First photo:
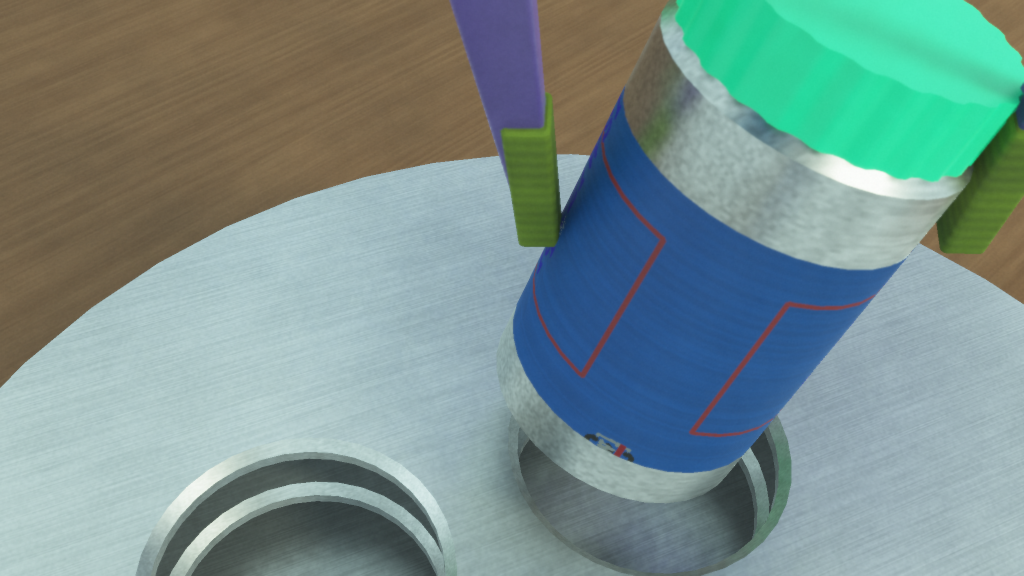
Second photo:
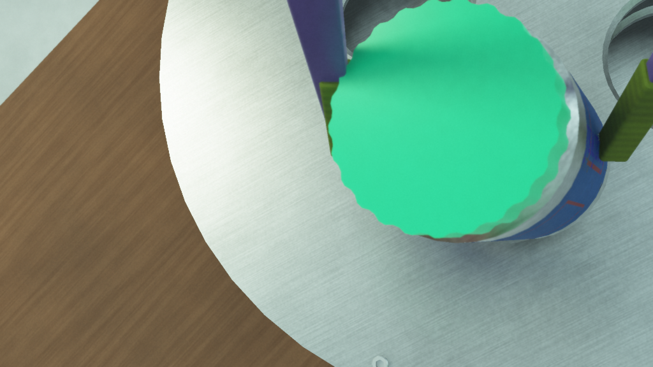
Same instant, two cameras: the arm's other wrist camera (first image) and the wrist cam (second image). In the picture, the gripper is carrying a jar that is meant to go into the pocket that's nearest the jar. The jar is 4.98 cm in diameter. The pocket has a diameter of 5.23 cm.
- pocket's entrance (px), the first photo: [649, 444]
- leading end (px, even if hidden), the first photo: [616, 397]
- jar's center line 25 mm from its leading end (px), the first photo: [673, 308]
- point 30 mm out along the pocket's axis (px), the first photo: [677, 354]
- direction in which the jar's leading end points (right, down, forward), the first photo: [-0.33, 0.69, 0.64]
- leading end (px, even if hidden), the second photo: [525, 159]
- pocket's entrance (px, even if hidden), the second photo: [496, 161]
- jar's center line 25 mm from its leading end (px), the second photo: [507, 151]
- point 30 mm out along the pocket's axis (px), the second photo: [500, 136]
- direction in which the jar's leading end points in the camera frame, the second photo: [0.48, 0.06, 0.88]
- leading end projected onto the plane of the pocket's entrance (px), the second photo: [522, 168]
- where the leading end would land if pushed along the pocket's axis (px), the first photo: [608, 428]

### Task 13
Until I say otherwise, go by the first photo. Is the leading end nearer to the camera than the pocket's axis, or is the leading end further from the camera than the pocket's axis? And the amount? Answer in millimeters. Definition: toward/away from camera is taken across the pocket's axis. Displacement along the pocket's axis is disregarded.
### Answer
0.7 mm further

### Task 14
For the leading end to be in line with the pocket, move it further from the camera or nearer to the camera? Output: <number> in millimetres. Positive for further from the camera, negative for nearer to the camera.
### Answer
-0.7

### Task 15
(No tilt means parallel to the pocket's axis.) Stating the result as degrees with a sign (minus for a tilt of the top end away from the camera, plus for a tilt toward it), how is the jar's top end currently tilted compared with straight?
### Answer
-11°

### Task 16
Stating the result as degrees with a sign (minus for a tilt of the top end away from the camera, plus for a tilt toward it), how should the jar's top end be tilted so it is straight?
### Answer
+11°

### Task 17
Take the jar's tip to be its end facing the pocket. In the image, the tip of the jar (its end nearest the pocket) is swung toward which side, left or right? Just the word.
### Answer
left

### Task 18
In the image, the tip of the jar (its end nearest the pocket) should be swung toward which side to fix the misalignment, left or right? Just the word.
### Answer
right
